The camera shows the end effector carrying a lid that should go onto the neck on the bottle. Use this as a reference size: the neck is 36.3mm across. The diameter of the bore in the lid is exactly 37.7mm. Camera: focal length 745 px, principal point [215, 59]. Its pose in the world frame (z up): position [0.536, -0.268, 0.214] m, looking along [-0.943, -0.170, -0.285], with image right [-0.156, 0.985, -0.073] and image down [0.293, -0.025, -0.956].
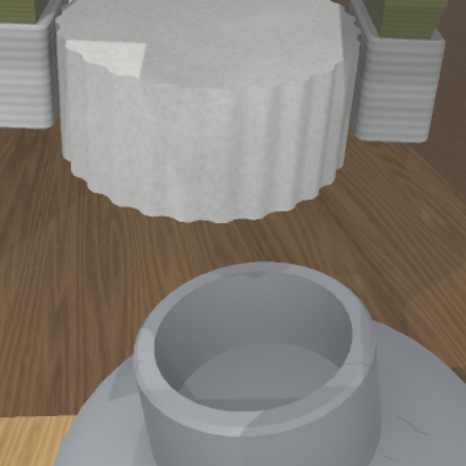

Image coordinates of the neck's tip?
[252, 332]
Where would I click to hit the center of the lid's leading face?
[203, 134]
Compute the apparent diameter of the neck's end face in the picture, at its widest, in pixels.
234
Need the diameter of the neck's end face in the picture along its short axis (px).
163
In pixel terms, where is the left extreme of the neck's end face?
[137, 350]
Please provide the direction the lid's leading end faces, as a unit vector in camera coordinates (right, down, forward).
[-0.05, 0.90, 0.43]
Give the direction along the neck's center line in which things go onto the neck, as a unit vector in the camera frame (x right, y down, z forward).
[0.13, 0.93, 0.34]
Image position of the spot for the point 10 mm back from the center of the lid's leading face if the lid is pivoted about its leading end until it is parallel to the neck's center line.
[194, 73]
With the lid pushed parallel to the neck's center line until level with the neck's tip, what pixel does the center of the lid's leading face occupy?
[227, 287]
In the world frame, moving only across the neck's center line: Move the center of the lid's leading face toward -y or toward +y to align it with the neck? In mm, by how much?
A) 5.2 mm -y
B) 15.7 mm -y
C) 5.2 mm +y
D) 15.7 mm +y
C
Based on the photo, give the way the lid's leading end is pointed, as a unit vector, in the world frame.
[-0.14, -0.14, -0.98]
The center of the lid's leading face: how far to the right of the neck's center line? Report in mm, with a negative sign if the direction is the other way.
-2.8
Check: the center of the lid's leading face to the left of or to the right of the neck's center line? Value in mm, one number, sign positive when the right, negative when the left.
-2.8
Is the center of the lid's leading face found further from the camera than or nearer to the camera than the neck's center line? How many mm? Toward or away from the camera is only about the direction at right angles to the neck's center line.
11.6 mm further
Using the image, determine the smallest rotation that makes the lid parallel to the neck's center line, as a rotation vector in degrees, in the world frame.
[11, -4, -1]
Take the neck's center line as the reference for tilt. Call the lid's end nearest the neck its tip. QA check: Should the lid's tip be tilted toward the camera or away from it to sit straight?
The tip should be tilted 6.2° toward the camera.
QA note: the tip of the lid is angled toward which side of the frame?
Left
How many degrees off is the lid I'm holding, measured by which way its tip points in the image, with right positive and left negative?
-9.8°
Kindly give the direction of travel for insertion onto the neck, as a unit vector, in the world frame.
[-0.07, 0.05, -1.00]
